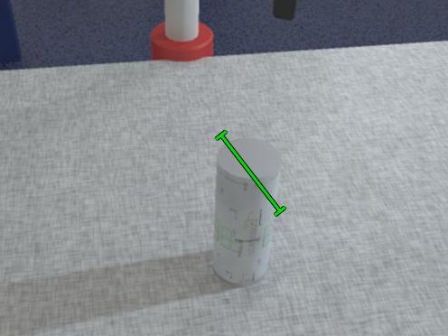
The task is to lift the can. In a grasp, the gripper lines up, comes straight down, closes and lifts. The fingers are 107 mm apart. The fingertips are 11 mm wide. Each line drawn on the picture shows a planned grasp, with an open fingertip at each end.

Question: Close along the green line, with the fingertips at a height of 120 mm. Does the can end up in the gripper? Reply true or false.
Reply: true
